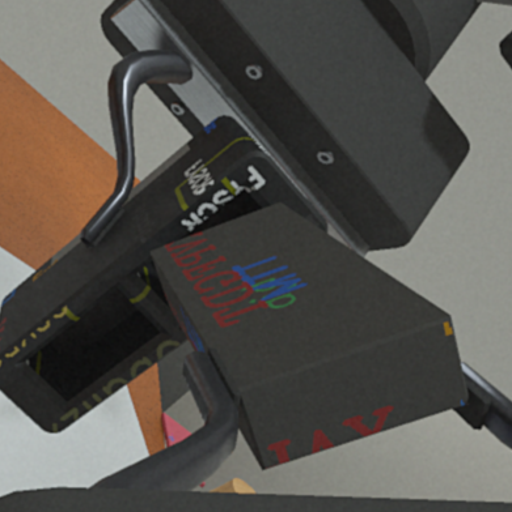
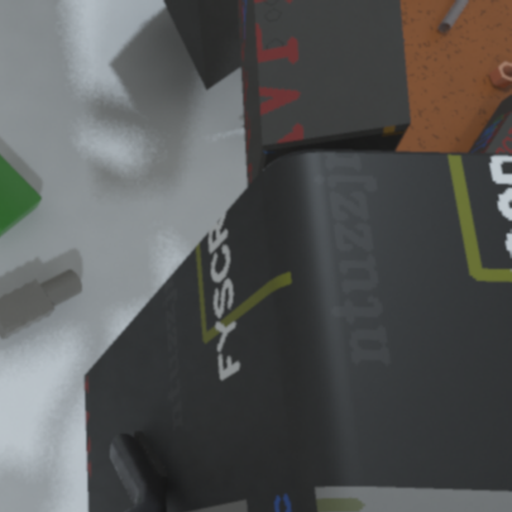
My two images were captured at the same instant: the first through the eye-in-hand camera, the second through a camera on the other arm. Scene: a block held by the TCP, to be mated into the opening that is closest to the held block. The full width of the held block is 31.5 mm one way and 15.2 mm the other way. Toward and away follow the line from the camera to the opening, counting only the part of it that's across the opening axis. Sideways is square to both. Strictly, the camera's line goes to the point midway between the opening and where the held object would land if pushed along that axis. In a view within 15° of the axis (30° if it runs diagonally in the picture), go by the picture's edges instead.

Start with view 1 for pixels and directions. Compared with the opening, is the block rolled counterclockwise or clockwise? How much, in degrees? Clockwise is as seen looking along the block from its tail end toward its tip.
clockwise, 22°
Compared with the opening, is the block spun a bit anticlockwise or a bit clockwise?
clockwise
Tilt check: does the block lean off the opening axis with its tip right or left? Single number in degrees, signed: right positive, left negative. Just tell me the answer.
-7
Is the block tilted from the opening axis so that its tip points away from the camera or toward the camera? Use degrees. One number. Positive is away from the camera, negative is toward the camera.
1
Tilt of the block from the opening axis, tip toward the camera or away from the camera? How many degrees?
away, 1°
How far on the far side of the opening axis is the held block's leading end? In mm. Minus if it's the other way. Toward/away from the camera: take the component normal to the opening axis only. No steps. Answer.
-3.2
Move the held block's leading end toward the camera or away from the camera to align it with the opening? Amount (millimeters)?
away, 3.2 mm
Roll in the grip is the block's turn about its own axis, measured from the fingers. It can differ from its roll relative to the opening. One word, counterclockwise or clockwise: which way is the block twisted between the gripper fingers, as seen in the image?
counterclockwise
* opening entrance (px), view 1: (211, 258)
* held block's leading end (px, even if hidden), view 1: (223, 255)
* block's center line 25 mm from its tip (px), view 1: (256, 291)
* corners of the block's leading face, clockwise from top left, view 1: (152, 251), (278, 204), (293, 258), (170, 303)
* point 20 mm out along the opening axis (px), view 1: (225, 292)
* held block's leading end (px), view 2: (316, 189)
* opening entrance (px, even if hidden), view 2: (292, 251)
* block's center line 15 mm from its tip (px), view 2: (309, 88)
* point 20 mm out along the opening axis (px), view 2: (277, 127)
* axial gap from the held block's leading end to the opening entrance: 7.8 mm
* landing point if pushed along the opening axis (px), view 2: (322, 240)
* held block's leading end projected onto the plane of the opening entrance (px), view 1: (217, 243)
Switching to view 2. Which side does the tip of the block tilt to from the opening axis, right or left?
left
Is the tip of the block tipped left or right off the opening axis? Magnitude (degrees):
left, 3°
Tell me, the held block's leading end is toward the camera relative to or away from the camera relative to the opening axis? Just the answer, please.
toward
